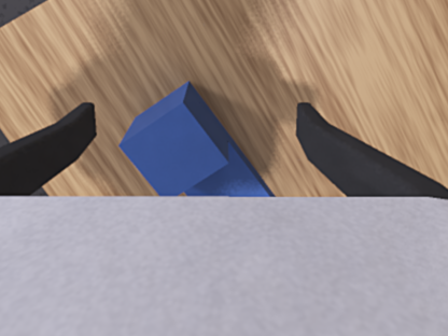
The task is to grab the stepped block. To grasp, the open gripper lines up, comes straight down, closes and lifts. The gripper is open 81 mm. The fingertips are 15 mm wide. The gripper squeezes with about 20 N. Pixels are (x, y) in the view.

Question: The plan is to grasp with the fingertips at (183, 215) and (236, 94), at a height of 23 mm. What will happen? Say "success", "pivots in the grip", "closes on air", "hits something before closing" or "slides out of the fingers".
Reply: slides out of the fingers
